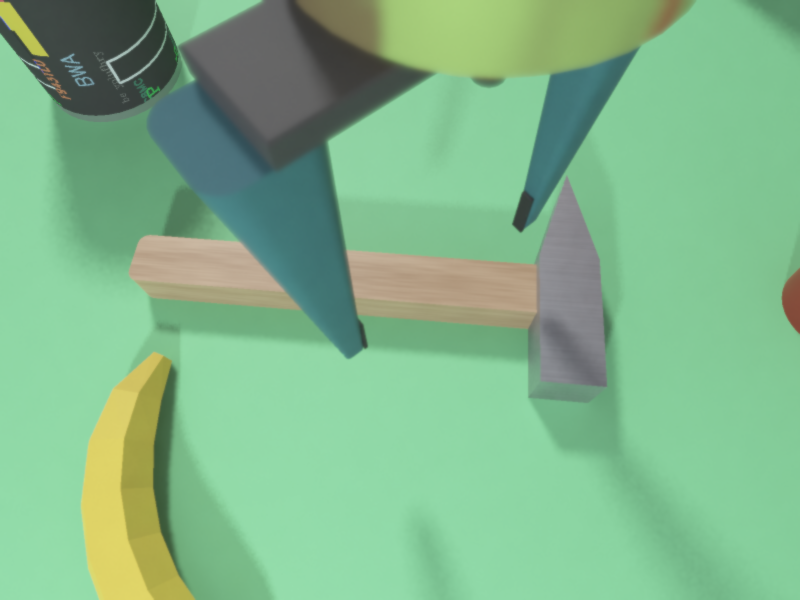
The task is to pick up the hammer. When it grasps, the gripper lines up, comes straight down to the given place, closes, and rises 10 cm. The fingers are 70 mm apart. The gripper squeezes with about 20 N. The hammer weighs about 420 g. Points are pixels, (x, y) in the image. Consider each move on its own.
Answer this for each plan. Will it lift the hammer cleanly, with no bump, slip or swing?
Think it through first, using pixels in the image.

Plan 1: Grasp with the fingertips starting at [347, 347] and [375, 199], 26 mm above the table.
Way in: clear.
Between the pads: nothing. They close 7 mm short of it.
Answer: No

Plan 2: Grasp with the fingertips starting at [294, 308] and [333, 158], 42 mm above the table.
Way in: clear.
Between the pads: nothing. They close 23 mm short of it.
Answer: No
